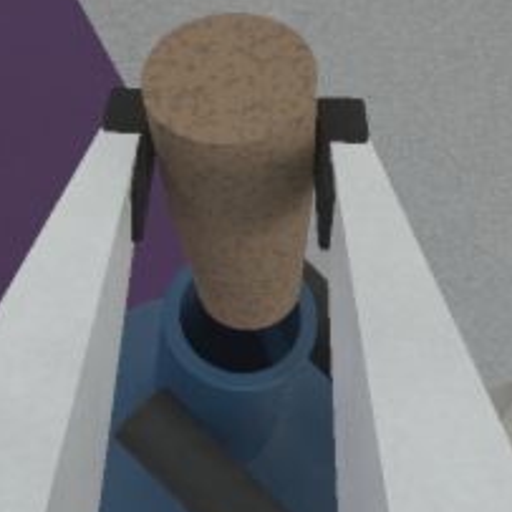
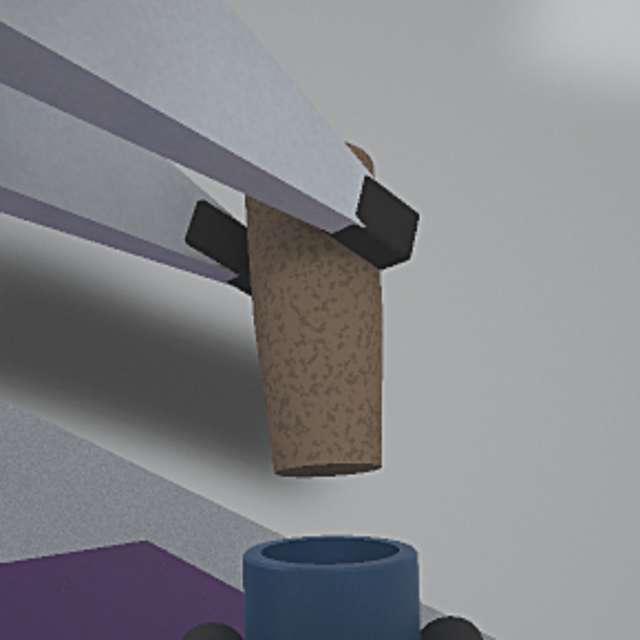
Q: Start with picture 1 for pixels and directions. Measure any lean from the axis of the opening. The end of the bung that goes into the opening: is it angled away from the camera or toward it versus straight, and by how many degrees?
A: Toward the camera, 3°
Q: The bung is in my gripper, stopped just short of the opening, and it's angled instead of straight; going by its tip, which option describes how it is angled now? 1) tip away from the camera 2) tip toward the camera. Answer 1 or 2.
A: 2
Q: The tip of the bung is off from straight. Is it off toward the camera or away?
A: toward
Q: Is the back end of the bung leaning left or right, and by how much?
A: Left, 11°
